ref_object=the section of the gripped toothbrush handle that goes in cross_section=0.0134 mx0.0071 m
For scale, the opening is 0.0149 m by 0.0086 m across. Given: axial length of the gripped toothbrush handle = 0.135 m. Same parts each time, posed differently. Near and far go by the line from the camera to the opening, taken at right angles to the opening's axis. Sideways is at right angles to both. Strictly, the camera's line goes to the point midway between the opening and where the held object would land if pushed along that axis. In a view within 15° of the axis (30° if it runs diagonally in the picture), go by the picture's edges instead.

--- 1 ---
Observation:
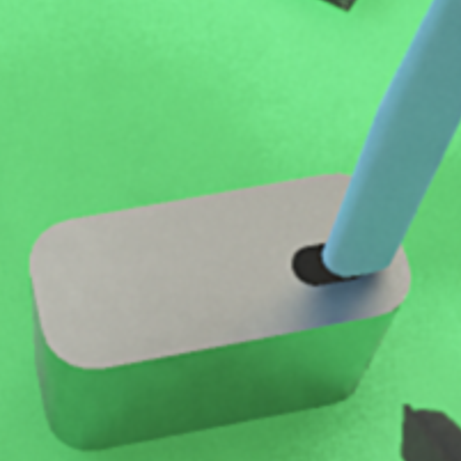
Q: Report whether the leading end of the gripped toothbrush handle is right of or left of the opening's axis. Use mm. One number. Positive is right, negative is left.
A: 4.3

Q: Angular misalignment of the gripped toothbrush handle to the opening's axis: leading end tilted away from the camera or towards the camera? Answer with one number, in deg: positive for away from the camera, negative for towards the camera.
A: 0
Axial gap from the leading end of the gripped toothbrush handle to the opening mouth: 0.2 mm

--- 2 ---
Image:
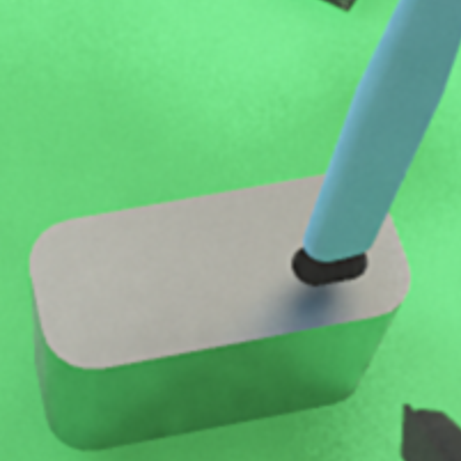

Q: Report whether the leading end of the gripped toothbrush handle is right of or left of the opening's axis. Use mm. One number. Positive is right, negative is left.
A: 0.0

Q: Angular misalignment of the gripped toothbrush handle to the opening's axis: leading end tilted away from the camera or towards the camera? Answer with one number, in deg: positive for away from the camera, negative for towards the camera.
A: 1
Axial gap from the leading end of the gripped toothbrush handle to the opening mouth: 8.9 mm

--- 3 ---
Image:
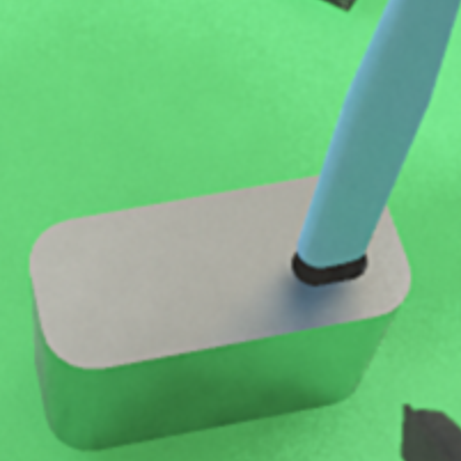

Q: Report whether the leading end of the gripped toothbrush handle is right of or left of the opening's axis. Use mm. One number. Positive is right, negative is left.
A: -0.7

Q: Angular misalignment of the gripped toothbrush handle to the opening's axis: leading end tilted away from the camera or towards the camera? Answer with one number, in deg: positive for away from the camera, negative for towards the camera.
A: 0
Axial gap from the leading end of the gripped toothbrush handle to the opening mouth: 2.7 mm
